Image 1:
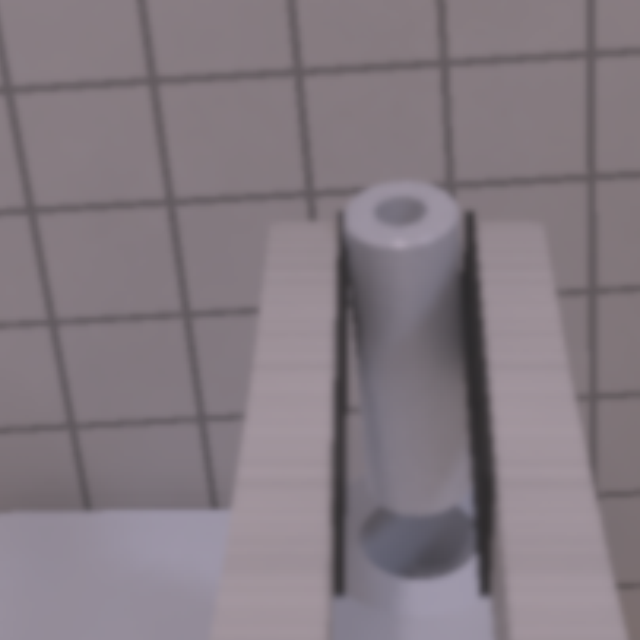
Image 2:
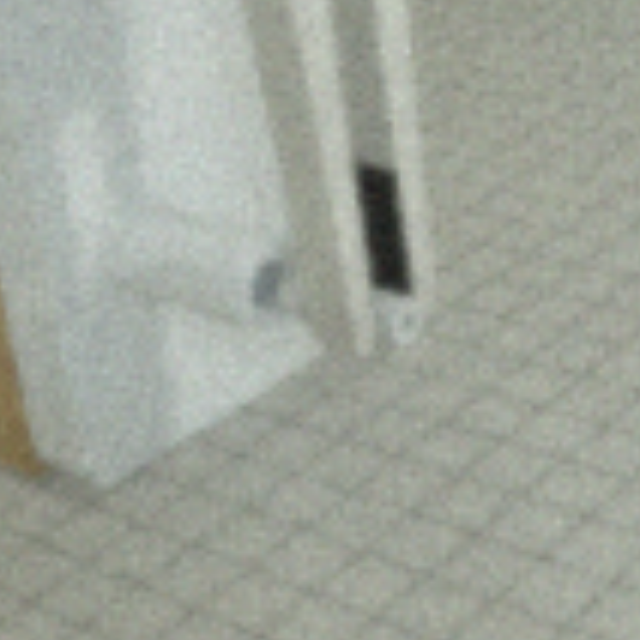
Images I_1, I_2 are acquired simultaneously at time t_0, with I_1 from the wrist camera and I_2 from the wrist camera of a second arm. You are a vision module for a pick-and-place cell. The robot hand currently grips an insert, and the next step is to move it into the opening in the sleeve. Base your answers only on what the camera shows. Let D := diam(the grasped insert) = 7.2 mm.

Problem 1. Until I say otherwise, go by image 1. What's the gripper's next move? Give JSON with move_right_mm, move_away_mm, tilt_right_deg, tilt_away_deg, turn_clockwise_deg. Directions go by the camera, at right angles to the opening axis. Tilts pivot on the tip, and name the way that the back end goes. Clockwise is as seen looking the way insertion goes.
{"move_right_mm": 0.0, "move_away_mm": -0.2, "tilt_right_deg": 3, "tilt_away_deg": 0, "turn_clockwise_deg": 0}
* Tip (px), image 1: (419, 478)
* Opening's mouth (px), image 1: (419, 536)
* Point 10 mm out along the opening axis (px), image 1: (419, 425)
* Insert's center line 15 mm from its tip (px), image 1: (407, 302)
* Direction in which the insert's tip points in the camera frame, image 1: [0.07, 0.85, 0.52]
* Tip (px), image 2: (292, 293)
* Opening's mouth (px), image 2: (268, 285)
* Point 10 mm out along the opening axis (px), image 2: (315, 299)
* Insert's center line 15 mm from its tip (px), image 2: (369, 313)
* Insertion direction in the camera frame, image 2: [-0.67, -0.10, 0.74]
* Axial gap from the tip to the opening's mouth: 5.1 mm
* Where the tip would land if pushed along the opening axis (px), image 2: (268, 286)
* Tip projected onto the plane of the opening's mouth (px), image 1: (419, 534)
